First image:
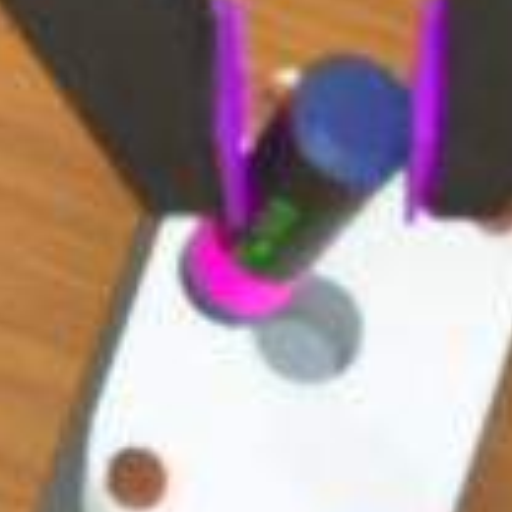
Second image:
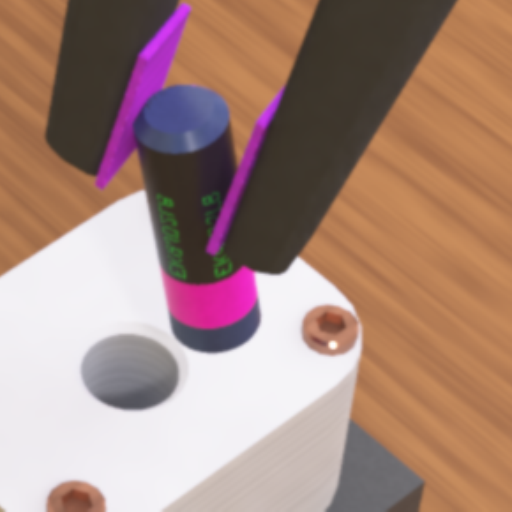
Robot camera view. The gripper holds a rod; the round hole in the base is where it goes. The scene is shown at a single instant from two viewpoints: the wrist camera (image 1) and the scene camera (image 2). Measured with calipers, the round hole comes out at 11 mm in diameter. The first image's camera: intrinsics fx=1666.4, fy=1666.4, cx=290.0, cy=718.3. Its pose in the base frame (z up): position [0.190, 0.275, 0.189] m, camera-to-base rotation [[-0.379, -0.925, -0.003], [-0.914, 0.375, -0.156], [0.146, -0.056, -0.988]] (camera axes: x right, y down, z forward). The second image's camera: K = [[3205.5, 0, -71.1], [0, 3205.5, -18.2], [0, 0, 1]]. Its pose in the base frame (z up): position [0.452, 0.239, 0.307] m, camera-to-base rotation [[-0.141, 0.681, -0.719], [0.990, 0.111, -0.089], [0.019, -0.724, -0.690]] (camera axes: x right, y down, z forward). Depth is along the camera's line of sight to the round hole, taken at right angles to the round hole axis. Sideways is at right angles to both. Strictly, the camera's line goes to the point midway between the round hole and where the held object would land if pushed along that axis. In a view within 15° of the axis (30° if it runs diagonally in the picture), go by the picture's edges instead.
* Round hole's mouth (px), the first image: (310, 325)
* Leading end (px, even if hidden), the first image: (225, 280)
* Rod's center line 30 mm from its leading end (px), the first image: (347, 127)
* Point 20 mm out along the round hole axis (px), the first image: (347, 257)
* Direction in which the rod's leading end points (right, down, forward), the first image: [-0.33, 0.12, 0.94]
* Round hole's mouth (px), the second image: (130, 366)
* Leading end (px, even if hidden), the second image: (217, 327)
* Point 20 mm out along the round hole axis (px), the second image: (142, 245)
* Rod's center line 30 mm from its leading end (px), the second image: (182, 128)
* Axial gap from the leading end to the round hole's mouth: 12.5 mm
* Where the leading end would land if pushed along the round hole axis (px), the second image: (208, 401)
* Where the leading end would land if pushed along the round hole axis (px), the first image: (211, 321)

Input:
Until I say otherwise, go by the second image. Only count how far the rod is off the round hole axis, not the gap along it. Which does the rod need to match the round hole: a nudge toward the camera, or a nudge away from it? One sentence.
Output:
It needs a nudge away from the camera.

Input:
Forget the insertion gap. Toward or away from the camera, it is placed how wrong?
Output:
Too much toward the camera

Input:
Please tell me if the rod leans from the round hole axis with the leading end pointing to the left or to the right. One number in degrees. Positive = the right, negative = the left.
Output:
11

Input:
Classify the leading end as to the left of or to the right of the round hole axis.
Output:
Right

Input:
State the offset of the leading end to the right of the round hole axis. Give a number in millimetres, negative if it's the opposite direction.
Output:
8.9

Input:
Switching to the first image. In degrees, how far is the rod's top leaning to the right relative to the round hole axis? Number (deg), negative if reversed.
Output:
8
